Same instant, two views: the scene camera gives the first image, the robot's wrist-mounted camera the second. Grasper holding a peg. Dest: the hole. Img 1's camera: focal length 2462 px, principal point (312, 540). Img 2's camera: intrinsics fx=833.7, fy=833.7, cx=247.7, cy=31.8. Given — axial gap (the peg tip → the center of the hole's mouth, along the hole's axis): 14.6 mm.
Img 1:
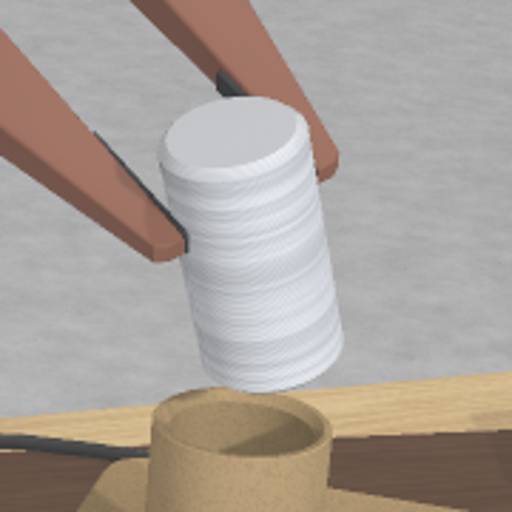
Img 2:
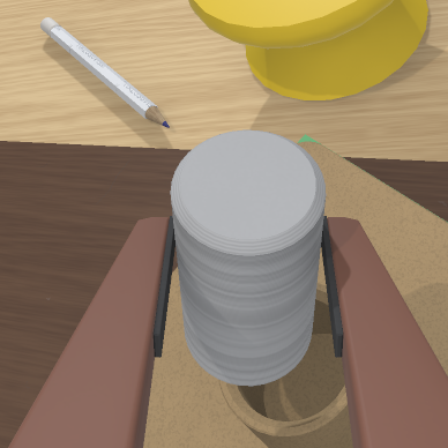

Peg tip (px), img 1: (273, 355)
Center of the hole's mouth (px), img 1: (242, 421)
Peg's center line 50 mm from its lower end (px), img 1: (235, 152)
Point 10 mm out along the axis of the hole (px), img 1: (246, 377)
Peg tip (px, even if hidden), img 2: (248, 327)
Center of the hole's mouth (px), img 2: (289, 353)
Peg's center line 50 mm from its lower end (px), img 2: (248, 197)
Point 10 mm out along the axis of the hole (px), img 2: (276, 336)
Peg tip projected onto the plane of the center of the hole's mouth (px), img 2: (268, 351)
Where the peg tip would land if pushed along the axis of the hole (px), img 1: (267, 419)
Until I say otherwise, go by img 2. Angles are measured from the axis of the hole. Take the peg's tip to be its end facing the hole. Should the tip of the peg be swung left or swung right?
It should be swung right.
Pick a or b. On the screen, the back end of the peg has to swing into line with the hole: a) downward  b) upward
a
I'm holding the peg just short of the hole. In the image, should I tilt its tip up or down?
Up
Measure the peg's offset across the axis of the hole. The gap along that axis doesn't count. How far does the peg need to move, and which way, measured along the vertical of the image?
1 mm toward the bottom
